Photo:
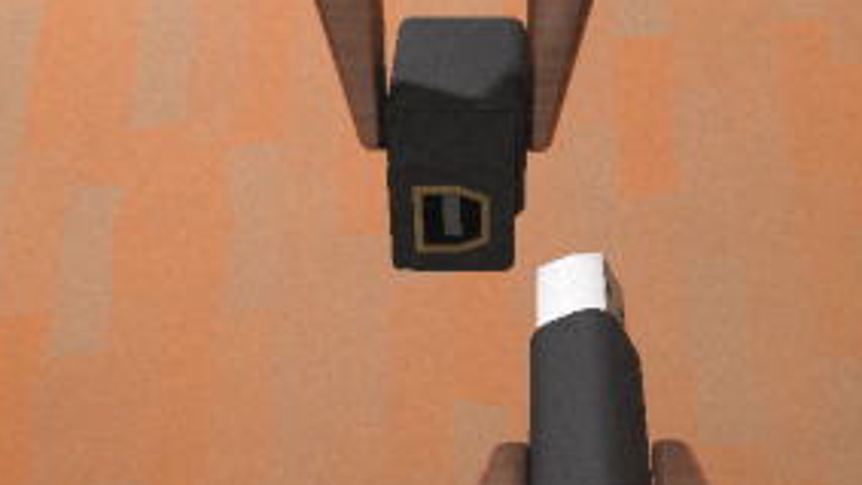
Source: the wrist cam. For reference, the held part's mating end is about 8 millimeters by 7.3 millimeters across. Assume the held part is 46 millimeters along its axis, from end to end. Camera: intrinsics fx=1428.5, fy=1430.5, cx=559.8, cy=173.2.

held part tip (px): (582,282)
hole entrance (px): (451,219)
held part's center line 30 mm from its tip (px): (590,473)
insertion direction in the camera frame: [-0.02, -0.56, 0.83]
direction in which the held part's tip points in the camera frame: [-0.01, -0.53, 0.85]
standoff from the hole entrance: 27 mm
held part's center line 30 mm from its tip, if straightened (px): (591,481)
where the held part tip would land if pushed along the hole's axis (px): (576,149)

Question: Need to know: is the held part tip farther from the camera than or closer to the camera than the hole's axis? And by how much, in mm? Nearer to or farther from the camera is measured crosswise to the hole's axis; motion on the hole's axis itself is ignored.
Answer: closer, 11 mm

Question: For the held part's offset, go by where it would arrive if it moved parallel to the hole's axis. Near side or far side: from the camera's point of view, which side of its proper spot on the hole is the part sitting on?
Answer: Near side

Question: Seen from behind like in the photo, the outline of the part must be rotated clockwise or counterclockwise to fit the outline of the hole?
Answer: clockwise

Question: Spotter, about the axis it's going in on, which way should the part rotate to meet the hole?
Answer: Clockwise

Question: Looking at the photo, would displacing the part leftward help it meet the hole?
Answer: Yes

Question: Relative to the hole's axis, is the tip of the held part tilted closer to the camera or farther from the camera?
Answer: farther

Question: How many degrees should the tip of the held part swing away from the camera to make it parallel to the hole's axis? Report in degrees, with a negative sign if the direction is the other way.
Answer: -1.8
